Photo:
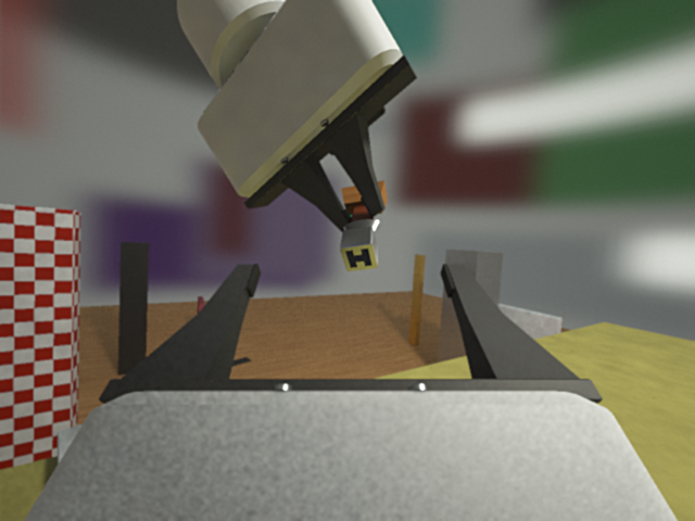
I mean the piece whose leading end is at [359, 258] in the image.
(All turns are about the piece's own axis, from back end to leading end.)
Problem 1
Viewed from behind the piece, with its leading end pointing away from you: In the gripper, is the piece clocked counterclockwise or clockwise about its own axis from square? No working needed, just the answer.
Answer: counterclockwise
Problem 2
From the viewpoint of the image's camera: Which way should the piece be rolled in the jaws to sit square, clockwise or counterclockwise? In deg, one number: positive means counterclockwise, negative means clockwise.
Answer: 27
